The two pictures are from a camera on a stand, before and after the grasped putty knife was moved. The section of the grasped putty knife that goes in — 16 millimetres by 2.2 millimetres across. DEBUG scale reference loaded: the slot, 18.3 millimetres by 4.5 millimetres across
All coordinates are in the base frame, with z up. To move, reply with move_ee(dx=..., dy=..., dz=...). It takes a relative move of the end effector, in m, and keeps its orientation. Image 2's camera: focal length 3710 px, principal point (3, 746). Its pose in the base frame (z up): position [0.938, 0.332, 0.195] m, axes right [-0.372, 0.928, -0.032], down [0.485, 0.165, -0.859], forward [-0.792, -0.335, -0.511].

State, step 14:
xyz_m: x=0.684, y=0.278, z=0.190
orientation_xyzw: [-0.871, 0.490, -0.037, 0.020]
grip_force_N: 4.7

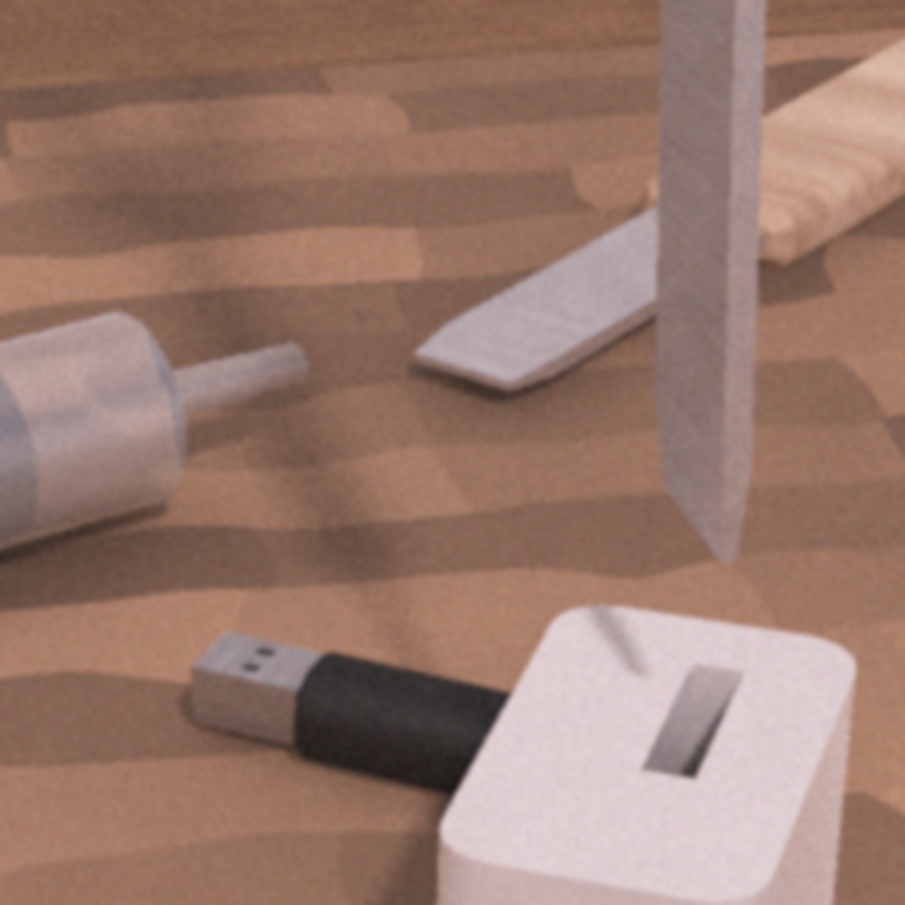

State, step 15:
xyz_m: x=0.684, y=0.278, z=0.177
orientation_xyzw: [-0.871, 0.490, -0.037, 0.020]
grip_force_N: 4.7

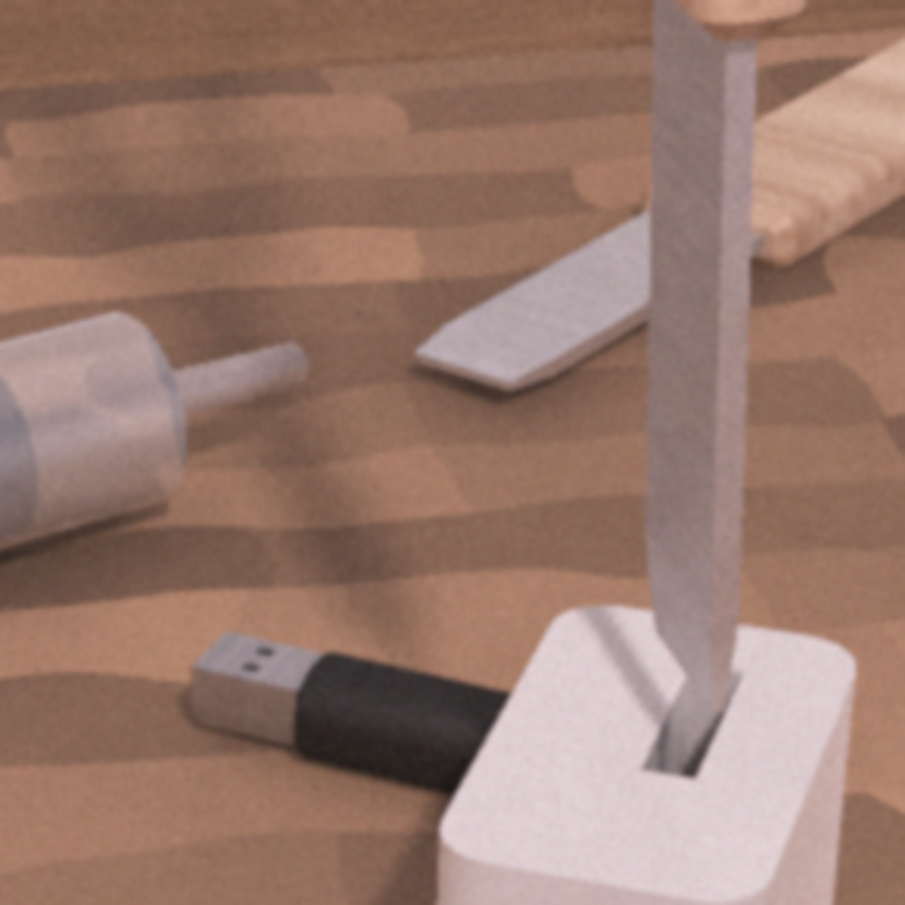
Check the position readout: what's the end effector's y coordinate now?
0.278

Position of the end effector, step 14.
x=0.684, y=0.278, z=0.190
